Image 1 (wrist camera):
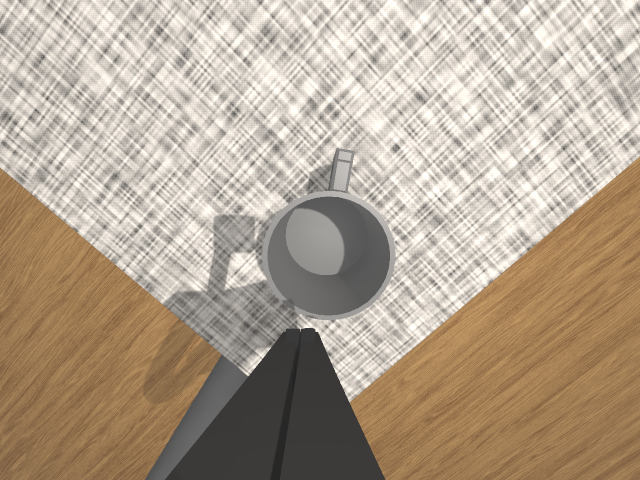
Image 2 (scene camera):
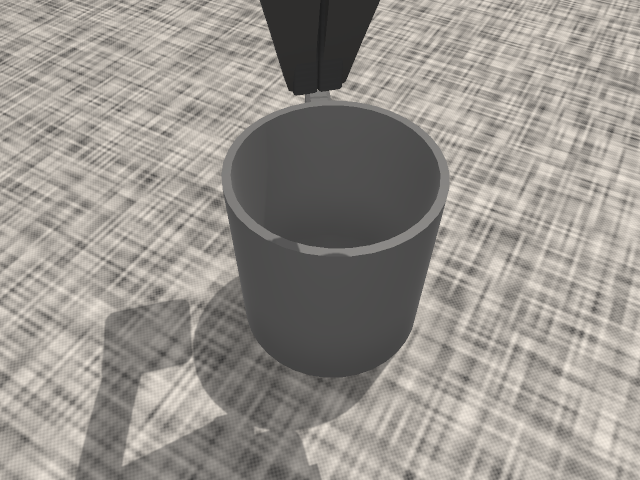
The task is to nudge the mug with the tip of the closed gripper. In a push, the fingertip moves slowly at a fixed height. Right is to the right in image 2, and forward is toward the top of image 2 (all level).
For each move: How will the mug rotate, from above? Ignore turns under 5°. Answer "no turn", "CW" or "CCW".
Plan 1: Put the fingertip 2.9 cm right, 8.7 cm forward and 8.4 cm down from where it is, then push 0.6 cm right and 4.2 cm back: CW
